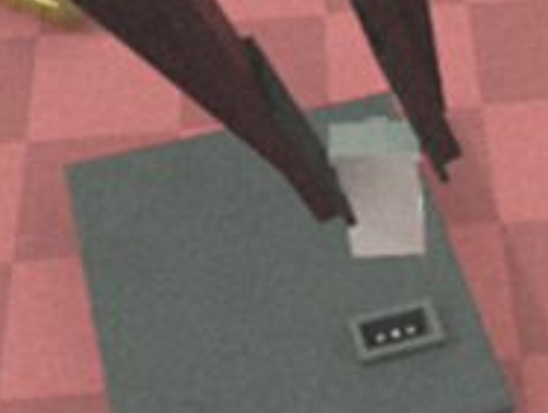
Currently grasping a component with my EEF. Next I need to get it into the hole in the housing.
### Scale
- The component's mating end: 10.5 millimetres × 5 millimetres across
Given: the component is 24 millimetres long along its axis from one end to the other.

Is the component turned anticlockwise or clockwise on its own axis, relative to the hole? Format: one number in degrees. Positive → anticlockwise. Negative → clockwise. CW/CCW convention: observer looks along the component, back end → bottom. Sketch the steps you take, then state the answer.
Across its bottom, its midline runs from [353, 244] to [424, 240]
Matched to the hole, that would run from [354, 251] to [423, 232]
So it's rolled about 16° clockwise
=> -16
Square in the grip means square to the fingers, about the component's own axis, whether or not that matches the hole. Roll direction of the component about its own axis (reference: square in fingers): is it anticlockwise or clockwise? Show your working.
Across its bottom, its midline runs from [353, 244] to [424, 240]
Square in the fingers, that would run from [355, 252] to [422, 231]
So it's rolled about 18° clockwise
=> clockwise
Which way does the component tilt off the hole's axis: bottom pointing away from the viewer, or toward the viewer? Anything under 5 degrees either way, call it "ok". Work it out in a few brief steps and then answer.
Bottom at [389, 242]
20 mm back along its center line: [376, 155]
If it were straight, that would be at [383, 150]
The difference has a component of 4.2 px toward the viewer
At about 5.51 px/mm, that's 4.2 / 5.51 = 0.8 mm
Its back end leans asin(0.8 / 20) = 2° that way, so its bottom points away from the viewer
=> ok
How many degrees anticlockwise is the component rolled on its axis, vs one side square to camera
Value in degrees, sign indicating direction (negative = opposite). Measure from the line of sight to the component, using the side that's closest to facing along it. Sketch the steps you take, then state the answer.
Across its bottom, its midline runs from [353, 244] to [424, 240]
Square to the camera, that would run from [353, 247] to [424, 237]
So it's rolled about 6° clockwise
=> -6
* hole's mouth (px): [395, 328]
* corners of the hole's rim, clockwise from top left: [357, 323], [423, 306], [433, 333], [366, 350]
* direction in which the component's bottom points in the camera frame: [0.07, 0.56, 0.82]
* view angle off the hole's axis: 35 degrees
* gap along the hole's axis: 22.2 mm
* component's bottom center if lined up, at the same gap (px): [389, 242]
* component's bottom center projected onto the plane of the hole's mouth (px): [394, 328]
